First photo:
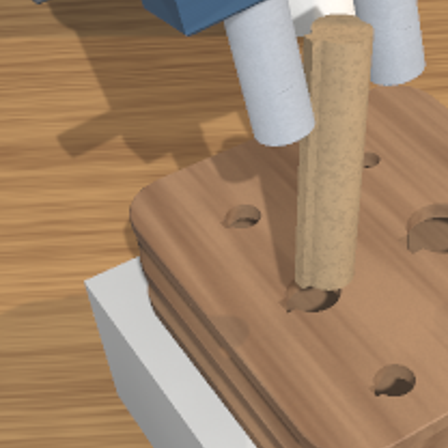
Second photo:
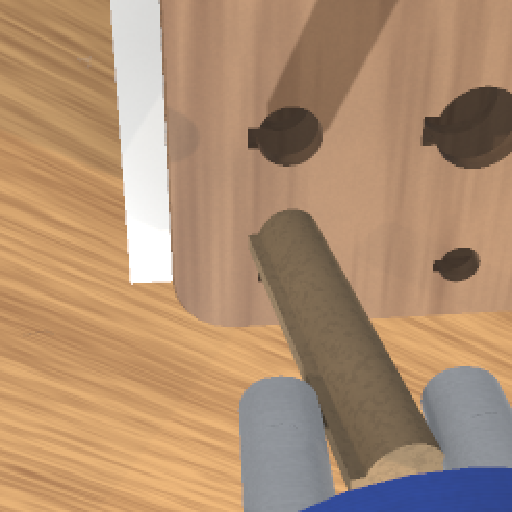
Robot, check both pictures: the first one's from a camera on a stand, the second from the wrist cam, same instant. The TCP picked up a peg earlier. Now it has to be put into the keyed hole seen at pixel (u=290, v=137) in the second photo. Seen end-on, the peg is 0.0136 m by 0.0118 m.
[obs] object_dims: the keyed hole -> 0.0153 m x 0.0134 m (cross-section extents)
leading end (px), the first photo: (327, 272)
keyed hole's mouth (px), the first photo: (313, 292)
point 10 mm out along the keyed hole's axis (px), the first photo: (310, 262)
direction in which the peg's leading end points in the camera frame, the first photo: [-0.06, 0.74, 0.66]
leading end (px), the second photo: (288, 235)
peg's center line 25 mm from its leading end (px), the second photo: (327, 316)
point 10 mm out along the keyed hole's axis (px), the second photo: (297, 161)
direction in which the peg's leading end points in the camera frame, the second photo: [-0.21, -0.48, 0.85]
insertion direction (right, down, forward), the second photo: [-0.09, -0.50, 0.86]
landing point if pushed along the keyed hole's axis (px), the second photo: (276, 188)
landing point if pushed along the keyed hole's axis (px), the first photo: (331, 326)
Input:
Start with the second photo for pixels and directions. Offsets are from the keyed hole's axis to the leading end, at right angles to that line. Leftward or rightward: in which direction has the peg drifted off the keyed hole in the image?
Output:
Leftward
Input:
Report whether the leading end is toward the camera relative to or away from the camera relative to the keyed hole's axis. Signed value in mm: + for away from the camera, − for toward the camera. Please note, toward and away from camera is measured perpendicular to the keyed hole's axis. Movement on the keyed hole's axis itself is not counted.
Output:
10.8
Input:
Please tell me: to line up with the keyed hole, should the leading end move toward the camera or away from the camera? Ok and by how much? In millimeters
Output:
10.8 mm toward
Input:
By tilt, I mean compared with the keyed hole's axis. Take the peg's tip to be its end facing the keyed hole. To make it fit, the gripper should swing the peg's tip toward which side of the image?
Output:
Right
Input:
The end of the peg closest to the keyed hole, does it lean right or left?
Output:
It leans left.
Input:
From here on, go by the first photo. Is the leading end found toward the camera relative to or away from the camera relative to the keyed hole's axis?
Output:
toward
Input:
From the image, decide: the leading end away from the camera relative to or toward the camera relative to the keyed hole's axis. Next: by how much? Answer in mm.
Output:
11.7 mm toward
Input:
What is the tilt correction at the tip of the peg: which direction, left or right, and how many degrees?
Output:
Right, 6°
